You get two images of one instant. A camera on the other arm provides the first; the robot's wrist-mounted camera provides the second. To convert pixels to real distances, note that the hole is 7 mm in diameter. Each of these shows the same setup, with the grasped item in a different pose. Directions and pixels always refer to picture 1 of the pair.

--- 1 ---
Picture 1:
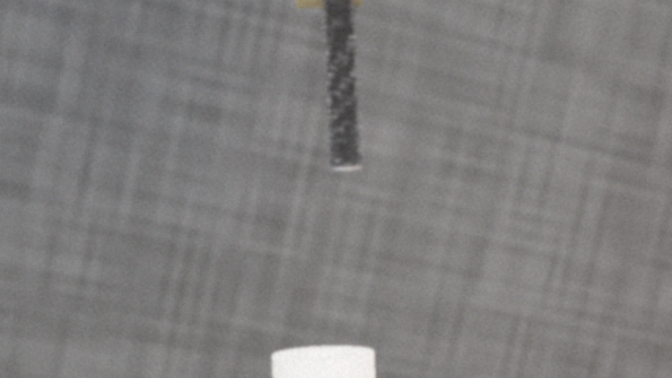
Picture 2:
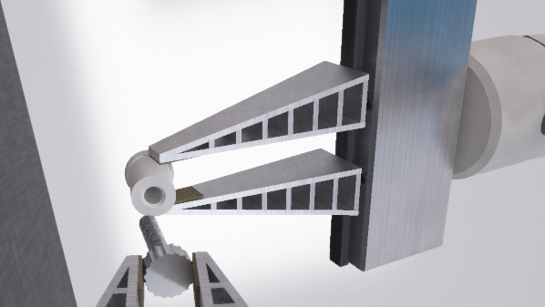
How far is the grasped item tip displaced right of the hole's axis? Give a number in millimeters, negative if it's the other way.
5
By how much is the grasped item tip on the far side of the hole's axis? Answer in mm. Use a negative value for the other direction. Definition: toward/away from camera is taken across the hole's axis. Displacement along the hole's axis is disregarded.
4
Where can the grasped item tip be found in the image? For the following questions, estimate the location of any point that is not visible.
(345, 168)
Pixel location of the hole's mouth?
(323, 353)

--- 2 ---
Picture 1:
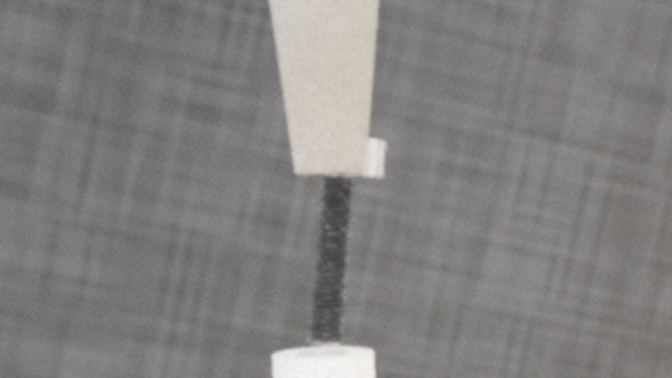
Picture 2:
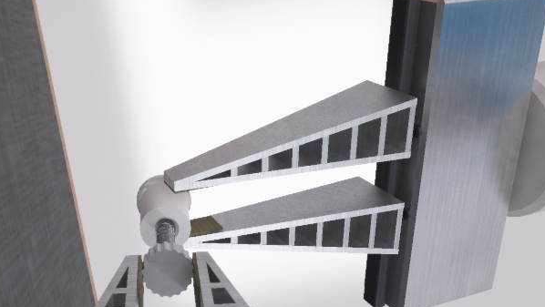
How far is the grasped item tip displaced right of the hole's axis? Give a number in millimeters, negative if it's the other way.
0
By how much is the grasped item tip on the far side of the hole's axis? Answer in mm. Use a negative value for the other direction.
0
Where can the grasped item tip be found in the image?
(324, 342)
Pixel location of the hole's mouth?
(323, 353)

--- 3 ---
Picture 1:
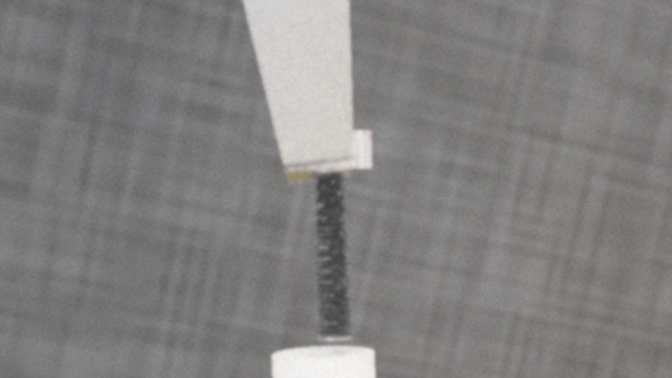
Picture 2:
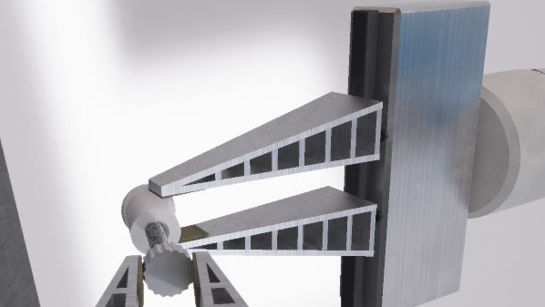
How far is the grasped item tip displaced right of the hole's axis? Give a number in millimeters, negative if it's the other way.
2
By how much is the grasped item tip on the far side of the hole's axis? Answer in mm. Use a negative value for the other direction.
1
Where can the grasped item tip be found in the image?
(335, 338)
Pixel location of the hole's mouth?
(323, 353)

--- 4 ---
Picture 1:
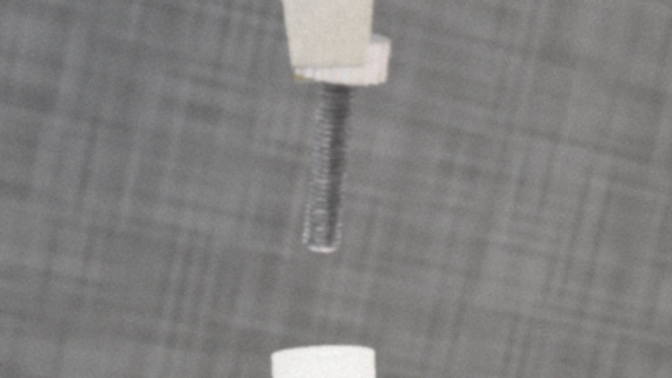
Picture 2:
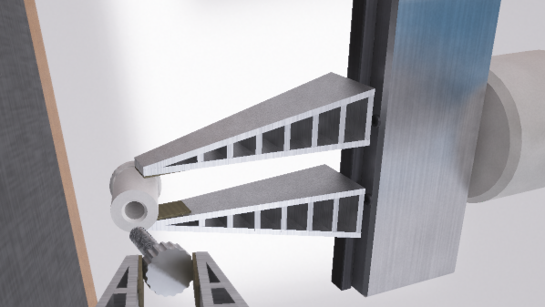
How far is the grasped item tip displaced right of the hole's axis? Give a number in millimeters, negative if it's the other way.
0
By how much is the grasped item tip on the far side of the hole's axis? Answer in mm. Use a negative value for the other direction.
-2
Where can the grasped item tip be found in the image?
(320, 245)
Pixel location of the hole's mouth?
(323, 353)
